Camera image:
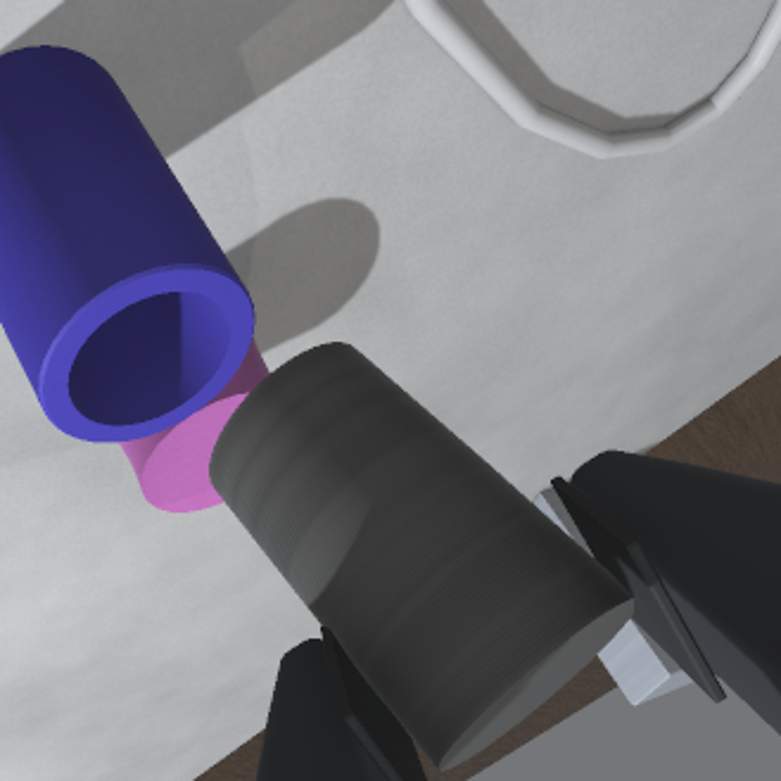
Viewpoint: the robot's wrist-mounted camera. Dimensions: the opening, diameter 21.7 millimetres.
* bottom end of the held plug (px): [287, 423]
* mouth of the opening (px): [150, 363]
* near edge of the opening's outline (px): [117, 312]
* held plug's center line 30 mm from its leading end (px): [496, 644]
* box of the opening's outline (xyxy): [68, 291, 230, 425]
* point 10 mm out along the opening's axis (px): [184, 423]
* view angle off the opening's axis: 52 degrees
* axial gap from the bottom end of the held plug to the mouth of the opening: 26.5 mm
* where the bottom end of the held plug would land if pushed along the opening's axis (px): [177, 243]
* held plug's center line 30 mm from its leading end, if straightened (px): [441, 676]
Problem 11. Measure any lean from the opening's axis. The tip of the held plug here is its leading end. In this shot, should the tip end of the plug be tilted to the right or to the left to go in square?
It should be tilted to the right.
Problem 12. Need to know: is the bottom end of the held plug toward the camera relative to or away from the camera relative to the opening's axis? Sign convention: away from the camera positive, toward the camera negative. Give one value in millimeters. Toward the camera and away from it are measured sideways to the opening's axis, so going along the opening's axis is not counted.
-14.9
